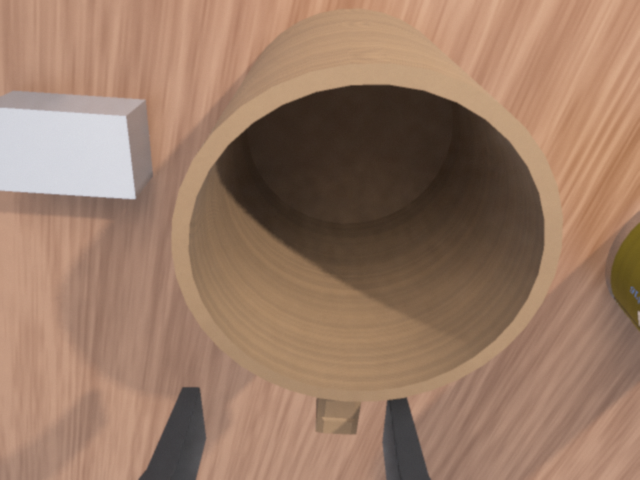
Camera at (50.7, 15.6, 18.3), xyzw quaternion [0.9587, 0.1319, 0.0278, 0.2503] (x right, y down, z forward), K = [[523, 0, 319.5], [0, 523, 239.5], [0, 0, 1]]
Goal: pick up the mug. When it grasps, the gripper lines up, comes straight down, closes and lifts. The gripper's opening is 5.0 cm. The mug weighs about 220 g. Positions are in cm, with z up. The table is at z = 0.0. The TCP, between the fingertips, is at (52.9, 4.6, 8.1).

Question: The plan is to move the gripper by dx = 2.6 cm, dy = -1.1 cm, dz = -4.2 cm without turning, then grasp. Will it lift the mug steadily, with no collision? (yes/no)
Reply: yes

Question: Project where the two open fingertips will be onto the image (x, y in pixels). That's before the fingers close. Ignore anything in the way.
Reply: (294, 358) and (432, 362)

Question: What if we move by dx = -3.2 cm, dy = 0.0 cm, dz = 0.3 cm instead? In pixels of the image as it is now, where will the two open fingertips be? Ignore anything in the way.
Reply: (80, 399) and (270, 404)

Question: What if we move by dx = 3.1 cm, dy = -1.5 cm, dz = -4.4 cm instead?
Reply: (304, 365) and (440, 368)

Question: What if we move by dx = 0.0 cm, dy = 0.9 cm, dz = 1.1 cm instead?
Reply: (200, 423) and (400, 427)

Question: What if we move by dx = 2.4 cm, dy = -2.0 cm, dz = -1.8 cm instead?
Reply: (275, 425) and (427, 429)

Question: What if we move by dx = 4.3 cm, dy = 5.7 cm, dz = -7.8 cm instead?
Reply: (389, 165) and (526, 168)

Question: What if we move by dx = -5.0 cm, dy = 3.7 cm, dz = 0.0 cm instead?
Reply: (13, 259) and (230, 264)
